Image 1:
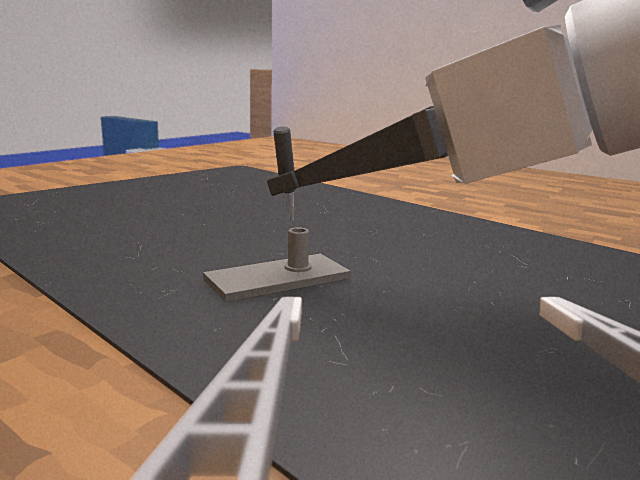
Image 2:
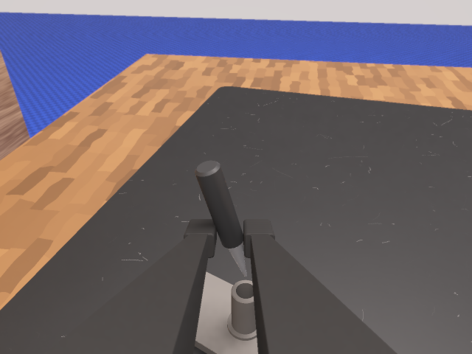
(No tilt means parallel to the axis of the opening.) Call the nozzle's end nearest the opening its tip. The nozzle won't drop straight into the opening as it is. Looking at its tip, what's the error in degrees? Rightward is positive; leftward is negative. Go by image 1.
+6°

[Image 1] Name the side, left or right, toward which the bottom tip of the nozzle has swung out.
right

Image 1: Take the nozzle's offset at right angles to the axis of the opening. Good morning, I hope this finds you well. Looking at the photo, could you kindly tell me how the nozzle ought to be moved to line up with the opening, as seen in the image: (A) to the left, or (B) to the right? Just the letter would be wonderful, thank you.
B

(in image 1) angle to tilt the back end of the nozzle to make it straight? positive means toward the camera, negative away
-13°

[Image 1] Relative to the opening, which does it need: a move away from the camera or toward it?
toward

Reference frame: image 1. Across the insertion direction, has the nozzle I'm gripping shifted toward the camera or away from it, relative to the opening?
It has shifted away from the camera.

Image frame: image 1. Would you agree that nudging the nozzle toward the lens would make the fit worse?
No
